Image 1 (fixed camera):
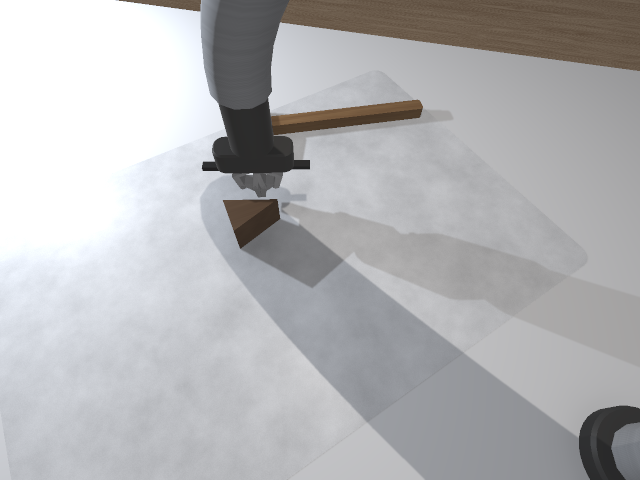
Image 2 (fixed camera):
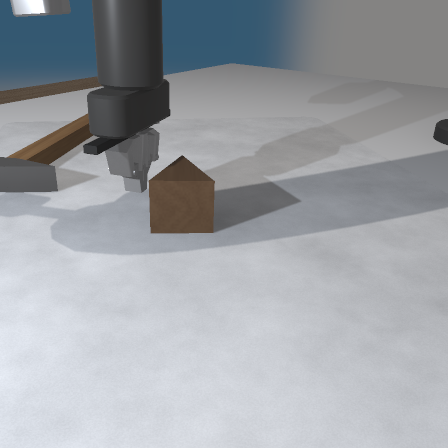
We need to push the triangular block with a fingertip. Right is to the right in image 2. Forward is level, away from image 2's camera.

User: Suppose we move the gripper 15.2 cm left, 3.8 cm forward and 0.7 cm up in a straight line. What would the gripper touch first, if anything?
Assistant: The hammer
